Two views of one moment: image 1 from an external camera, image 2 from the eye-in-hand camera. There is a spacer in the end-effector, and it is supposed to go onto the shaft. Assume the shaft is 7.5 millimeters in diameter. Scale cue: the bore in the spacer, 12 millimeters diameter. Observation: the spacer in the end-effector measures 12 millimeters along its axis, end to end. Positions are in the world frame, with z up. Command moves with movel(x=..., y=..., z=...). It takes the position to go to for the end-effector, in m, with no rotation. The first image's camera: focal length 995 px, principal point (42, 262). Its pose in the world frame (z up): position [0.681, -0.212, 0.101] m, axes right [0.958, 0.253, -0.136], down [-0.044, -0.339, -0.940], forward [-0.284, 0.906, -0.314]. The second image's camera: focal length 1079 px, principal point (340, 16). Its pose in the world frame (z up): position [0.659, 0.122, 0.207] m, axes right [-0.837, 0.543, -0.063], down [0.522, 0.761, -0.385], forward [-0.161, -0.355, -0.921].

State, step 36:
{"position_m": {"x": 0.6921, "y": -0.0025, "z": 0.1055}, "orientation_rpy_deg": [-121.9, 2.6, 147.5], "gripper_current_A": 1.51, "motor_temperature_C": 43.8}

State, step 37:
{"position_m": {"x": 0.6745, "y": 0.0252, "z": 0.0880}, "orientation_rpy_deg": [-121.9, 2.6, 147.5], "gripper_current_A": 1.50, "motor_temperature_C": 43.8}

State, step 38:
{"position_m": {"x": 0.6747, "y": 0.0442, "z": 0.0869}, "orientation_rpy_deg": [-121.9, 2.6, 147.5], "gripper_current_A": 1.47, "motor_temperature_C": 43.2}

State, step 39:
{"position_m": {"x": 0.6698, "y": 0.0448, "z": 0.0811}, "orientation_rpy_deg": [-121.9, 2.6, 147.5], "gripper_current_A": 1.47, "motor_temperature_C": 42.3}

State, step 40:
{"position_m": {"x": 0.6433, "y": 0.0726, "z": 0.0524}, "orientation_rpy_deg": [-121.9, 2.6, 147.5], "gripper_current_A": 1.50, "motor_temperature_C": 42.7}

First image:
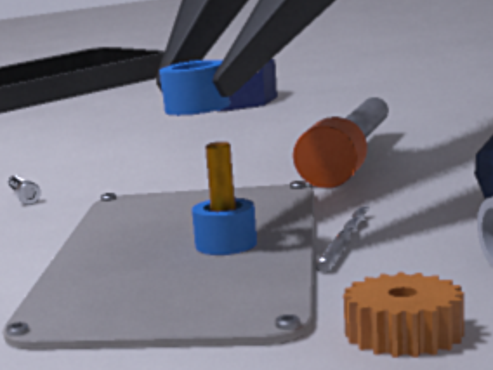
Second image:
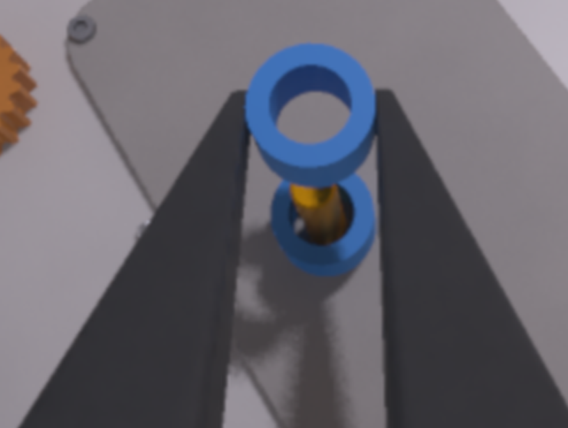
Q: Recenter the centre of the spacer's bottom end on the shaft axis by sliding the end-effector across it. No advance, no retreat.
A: movel(x=0.6478, y=0.0771, z=0.0524)
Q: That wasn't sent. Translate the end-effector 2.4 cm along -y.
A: movel(x=0.6433, y=0.0486, z=0.0524)
